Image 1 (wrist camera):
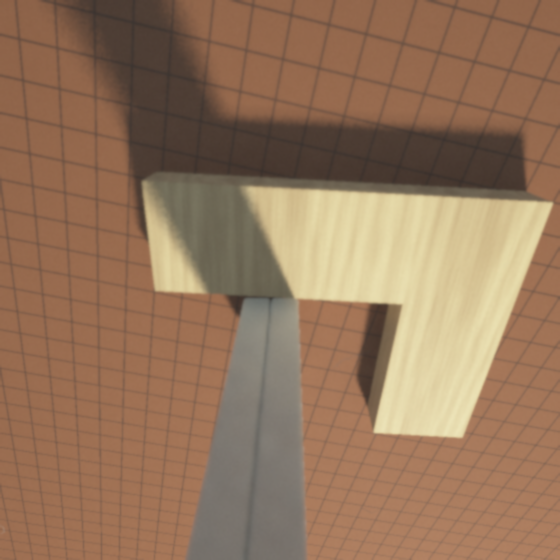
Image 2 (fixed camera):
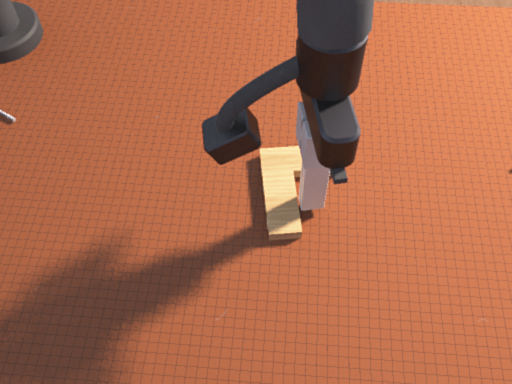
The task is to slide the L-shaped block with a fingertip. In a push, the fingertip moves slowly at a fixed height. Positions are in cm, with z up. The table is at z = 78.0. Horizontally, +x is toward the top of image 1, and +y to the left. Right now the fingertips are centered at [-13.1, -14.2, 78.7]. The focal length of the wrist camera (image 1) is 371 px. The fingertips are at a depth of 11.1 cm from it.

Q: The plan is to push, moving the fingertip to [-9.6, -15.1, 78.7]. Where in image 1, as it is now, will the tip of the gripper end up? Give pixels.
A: [302, 212]

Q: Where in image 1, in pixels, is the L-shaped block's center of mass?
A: [371, 288]

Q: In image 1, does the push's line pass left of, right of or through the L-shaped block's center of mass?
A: Left of it

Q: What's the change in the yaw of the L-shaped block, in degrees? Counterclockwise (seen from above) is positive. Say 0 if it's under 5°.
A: -33

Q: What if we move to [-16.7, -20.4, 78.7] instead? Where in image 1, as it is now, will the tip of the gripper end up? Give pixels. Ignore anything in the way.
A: [453, 418]
